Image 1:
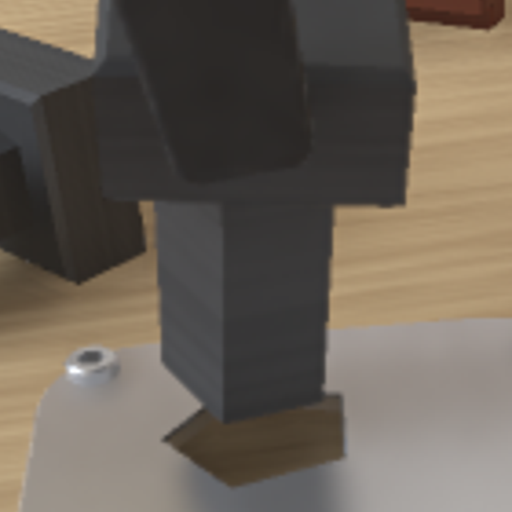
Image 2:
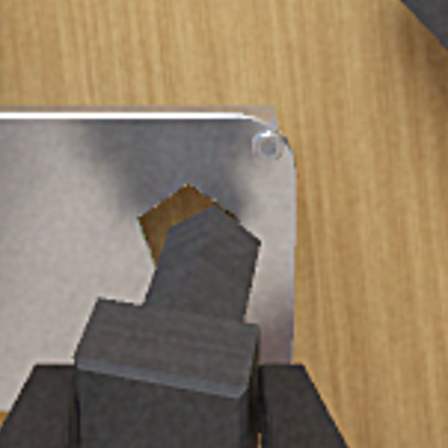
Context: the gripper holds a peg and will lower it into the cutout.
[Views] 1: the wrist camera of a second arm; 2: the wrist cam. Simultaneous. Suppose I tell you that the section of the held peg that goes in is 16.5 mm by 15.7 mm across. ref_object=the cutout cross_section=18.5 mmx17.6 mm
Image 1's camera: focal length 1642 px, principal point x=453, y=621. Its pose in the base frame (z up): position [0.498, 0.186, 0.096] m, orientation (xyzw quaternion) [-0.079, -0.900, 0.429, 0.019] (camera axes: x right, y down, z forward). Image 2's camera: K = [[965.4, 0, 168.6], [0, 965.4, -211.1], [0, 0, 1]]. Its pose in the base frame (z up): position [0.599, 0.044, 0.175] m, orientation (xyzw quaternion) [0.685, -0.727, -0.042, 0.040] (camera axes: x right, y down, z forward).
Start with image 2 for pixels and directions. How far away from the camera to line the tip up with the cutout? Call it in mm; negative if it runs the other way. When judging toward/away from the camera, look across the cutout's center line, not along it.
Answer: 0.4
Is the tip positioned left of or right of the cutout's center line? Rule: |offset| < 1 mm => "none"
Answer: right
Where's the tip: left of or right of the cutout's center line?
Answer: right
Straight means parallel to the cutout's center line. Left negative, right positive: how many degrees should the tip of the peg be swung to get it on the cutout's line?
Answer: -14°
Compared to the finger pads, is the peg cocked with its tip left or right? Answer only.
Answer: right
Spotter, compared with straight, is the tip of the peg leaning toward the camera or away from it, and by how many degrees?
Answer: Toward the camera, 6°
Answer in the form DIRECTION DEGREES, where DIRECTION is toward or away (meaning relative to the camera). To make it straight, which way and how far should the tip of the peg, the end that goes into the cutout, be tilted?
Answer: away 6
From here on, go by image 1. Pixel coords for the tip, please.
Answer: x=250, y=365
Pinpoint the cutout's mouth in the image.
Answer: x=262, y=431
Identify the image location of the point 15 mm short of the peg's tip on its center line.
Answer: x=251, y=246
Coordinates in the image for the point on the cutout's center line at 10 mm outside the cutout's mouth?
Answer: x=251, y=342
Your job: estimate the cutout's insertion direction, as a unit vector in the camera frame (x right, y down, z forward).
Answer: [0.03, 0.77, 0.63]
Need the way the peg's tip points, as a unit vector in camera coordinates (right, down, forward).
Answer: [-0.10, 0.61, 0.78]
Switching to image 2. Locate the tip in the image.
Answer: x=215, y=247
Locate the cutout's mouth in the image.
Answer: x=188, y=235
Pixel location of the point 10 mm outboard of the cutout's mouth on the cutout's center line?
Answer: x=189, y=268
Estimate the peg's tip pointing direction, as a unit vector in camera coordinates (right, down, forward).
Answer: [0.23, -0.22, 0.95]
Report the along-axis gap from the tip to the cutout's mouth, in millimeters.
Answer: 4.8
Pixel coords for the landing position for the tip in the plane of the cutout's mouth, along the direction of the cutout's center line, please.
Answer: x=213, y=231
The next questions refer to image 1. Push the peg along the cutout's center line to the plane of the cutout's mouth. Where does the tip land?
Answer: x=255, y=407
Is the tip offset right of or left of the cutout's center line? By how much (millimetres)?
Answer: 0.4 mm left
